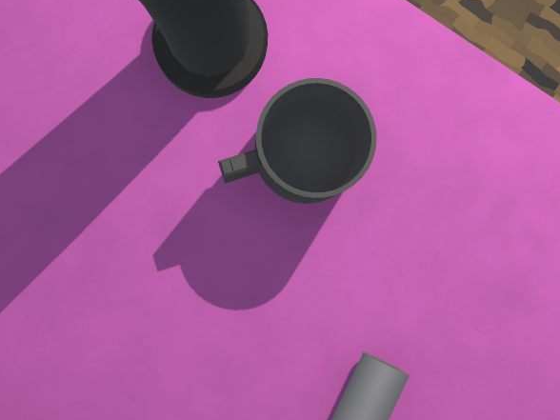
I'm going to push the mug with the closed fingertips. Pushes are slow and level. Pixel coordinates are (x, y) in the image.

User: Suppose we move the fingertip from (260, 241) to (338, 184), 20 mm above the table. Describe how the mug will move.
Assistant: It slides, and turns counterclockwise by about 35° (seen from above).
